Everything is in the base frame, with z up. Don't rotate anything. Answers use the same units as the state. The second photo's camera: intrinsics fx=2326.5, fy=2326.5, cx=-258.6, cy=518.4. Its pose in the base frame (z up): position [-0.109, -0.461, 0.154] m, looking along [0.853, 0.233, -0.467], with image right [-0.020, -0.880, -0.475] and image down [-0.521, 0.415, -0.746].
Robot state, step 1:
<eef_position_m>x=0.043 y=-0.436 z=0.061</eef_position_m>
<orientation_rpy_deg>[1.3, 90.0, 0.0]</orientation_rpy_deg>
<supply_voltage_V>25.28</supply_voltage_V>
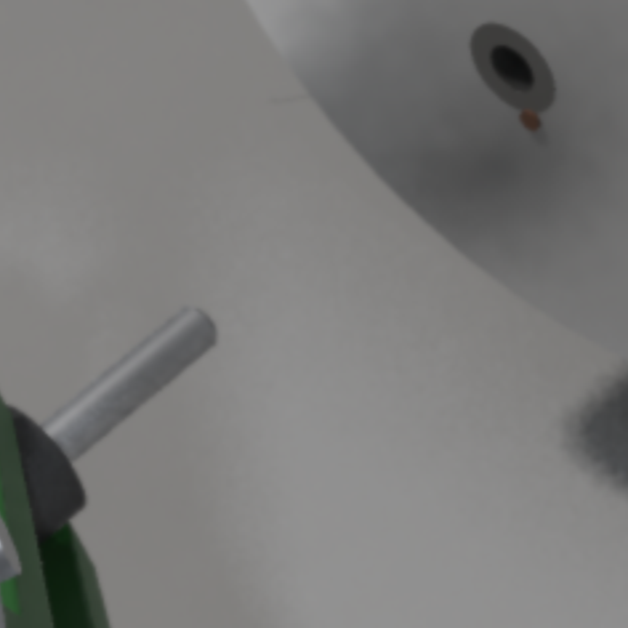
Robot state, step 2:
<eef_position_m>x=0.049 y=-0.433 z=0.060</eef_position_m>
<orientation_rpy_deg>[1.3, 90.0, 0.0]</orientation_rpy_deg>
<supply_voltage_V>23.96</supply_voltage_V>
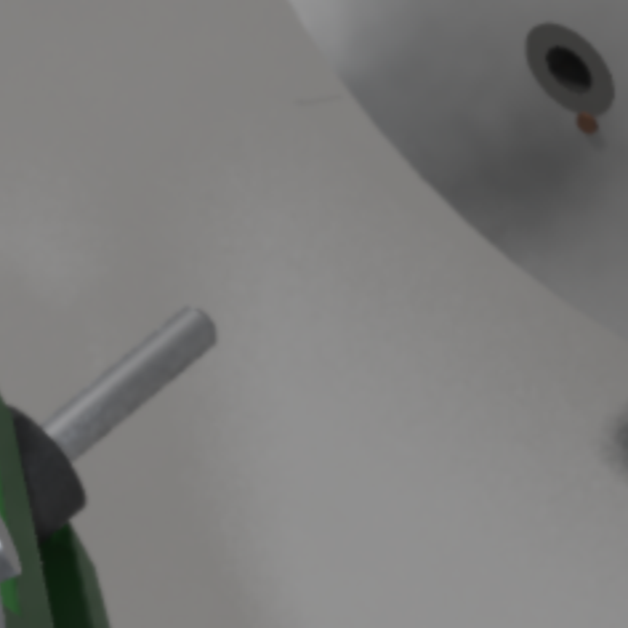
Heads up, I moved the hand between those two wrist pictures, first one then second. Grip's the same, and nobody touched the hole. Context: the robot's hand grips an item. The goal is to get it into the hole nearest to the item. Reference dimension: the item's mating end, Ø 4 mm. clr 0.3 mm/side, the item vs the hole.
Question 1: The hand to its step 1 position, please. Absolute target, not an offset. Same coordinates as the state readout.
x=0.043 y=-0.436 z=0.061
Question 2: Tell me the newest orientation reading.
[1.3, 90.0, 0.0]
